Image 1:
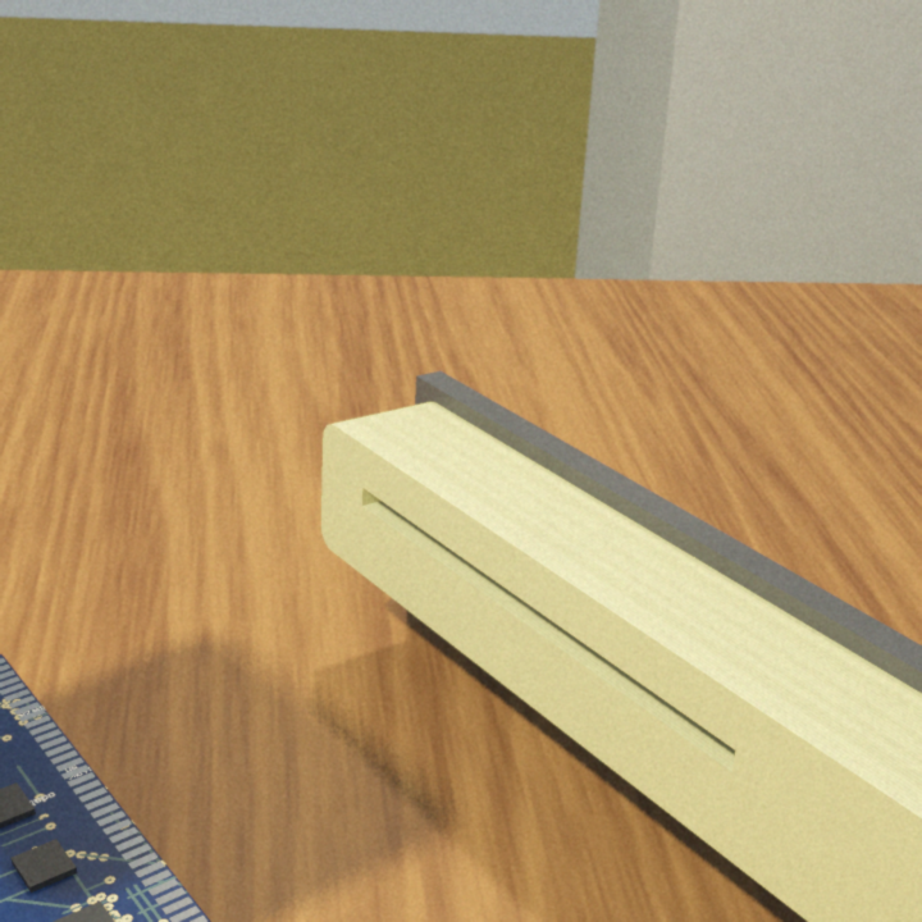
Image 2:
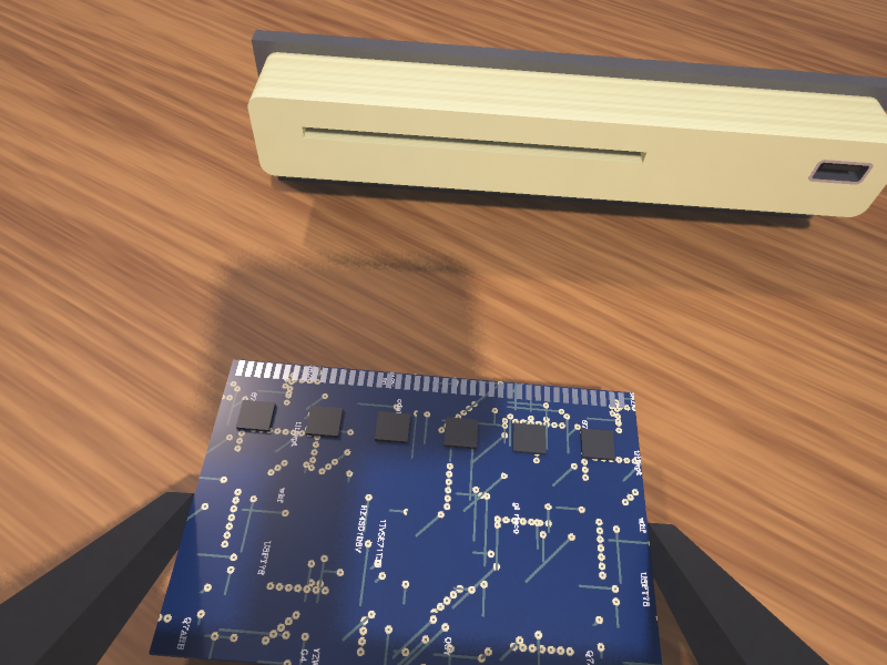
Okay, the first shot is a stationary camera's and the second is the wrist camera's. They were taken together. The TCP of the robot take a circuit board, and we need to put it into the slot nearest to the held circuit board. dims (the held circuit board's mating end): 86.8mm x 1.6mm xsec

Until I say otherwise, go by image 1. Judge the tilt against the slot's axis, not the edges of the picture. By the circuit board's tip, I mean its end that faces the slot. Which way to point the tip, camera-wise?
Away from the camera.

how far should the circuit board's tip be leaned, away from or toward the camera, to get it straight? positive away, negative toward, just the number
+4°

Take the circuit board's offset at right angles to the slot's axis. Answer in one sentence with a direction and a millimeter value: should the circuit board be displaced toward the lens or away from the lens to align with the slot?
It should be displaced 15 mm toward the lens.

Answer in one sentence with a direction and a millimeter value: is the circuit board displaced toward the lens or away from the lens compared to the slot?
It is displaced 15 mm away from the lens.

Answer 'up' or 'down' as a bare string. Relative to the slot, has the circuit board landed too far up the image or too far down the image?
down

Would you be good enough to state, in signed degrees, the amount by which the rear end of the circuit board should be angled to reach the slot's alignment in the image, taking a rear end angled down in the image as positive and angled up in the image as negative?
-3°

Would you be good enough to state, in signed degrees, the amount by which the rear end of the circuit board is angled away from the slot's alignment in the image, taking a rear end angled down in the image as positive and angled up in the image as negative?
+3°
